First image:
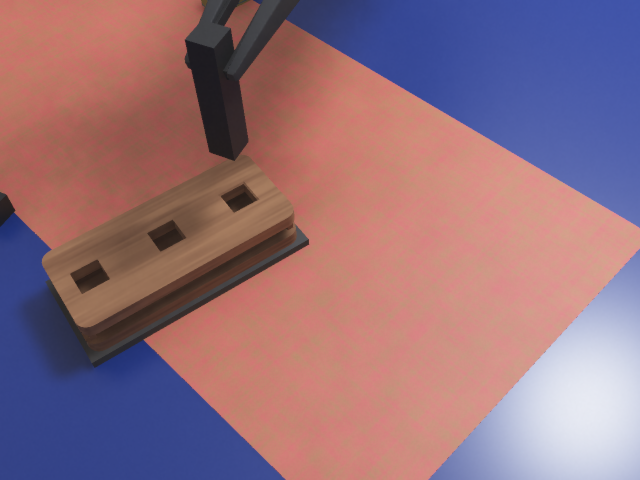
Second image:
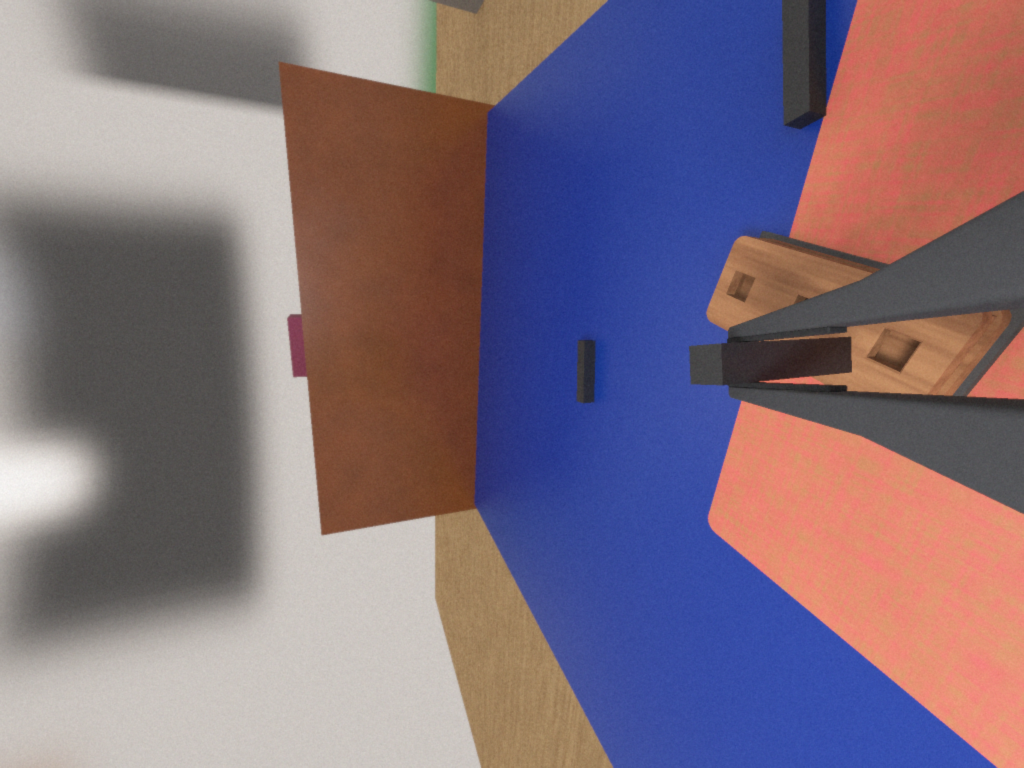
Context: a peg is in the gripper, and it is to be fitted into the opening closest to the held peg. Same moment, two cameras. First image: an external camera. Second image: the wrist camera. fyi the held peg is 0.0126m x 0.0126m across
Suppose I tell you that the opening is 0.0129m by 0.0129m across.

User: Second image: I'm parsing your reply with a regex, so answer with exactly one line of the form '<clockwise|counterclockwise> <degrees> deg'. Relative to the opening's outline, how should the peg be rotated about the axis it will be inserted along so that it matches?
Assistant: clockwise 29.7 deg

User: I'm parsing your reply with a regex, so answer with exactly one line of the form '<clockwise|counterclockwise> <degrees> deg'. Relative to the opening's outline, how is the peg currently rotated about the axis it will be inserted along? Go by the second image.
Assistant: counterclockwise 29.7 deg

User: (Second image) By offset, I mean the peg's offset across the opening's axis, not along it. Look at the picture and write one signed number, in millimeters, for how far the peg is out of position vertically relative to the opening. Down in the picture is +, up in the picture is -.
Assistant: +1 mm

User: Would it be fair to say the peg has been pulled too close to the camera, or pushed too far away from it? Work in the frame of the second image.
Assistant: pushed
